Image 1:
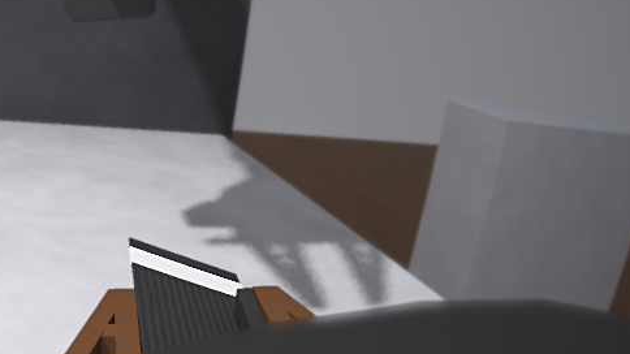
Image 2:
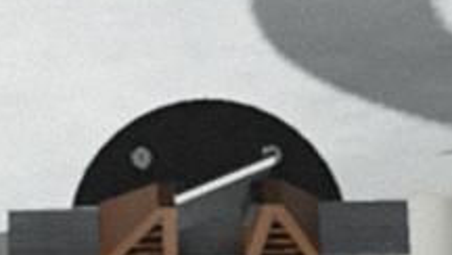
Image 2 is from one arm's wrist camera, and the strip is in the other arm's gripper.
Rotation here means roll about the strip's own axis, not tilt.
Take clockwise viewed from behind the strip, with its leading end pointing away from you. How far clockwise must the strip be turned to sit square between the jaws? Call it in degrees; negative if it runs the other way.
-21
